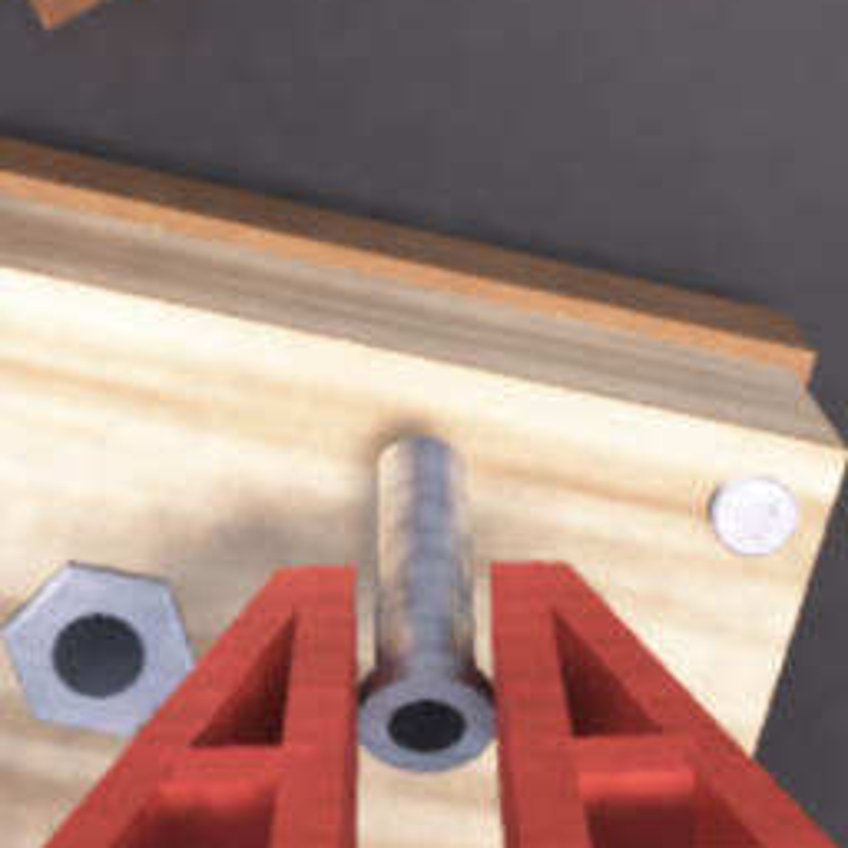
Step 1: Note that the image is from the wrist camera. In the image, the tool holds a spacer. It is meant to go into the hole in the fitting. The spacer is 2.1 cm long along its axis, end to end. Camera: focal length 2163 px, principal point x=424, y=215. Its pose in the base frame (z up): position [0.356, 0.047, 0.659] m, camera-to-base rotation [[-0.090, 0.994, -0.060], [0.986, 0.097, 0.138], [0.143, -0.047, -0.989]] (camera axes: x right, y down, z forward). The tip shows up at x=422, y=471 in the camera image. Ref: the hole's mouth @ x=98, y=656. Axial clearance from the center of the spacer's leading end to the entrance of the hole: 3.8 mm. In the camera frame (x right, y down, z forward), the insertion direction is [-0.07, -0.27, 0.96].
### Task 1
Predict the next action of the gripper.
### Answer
Tilt the spacer's back end 2° right and 20° toward the camera, pivoting on its tip. Move the spacer 2.1 cm left and 1.5 cm away from the camera. Then guide it straight in.
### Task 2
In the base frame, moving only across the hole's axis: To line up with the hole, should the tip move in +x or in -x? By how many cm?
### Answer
1.6 cm +x
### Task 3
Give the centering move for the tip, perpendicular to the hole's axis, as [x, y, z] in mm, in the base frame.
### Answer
[16.0, -19.8, -6.2]
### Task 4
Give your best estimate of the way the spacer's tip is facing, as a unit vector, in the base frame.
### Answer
[-0.63, 0.04, -0.78]
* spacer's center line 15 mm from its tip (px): x=425, y=642
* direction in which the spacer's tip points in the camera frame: [-0.01, -0.58, 0.81]
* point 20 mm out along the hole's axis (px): x=73, y=812
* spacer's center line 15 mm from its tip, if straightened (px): x=440, y=568
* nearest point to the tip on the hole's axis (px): x=94, y=682
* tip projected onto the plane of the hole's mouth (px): x=418, y=450
